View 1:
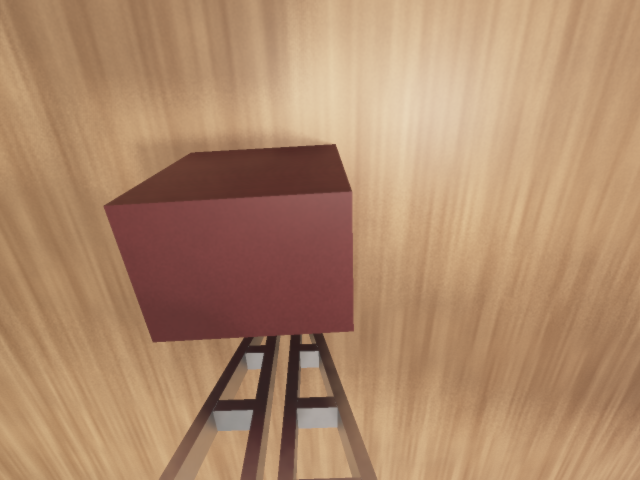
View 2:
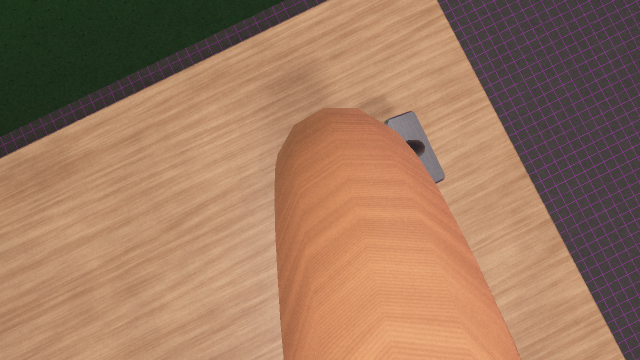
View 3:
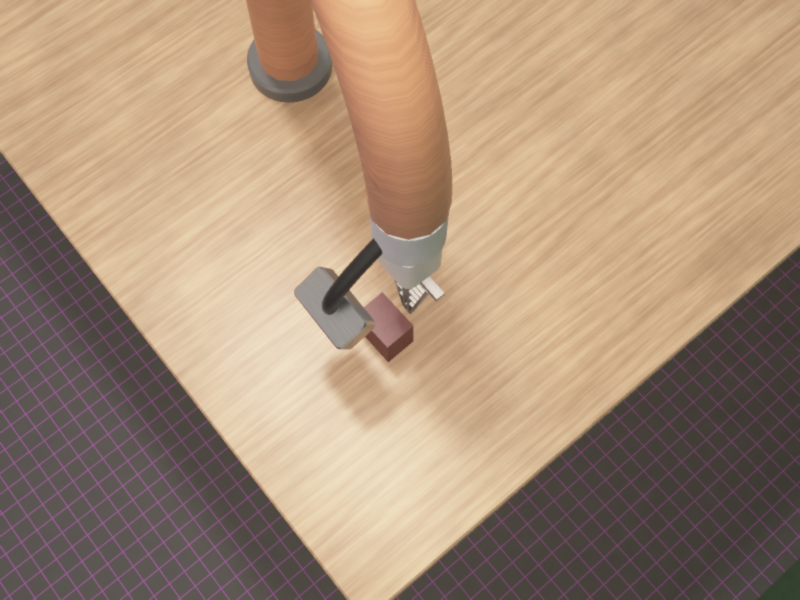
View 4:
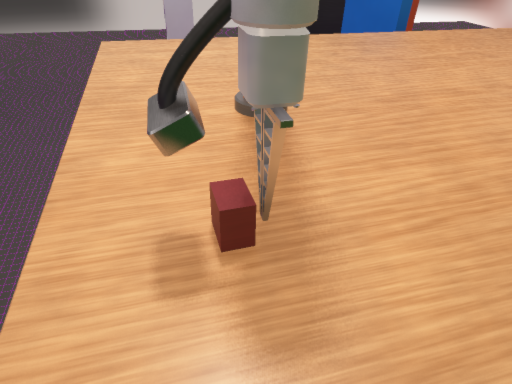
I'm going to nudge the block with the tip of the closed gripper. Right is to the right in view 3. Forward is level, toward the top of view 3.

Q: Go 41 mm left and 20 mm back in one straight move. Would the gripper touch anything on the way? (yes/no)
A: yes
